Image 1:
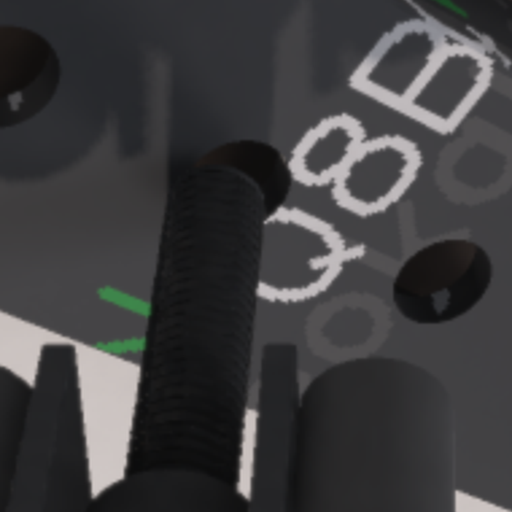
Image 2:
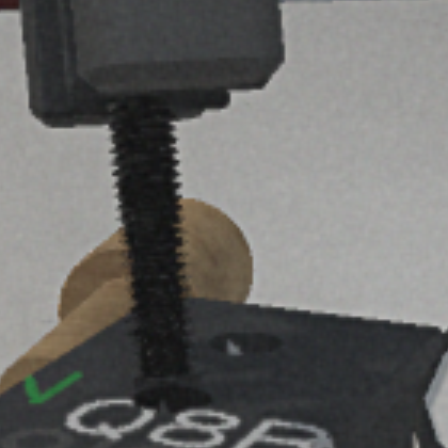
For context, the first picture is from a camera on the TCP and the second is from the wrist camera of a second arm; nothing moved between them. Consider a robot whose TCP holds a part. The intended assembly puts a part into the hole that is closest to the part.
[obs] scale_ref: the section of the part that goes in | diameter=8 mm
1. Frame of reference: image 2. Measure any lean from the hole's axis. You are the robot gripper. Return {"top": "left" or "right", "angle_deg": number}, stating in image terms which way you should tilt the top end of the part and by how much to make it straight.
{"top": "right", "angle_deg": 5}

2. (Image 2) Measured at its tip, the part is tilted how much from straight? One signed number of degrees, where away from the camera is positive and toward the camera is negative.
-18°

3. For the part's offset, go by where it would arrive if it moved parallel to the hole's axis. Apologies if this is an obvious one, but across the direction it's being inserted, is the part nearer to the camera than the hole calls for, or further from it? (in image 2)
further
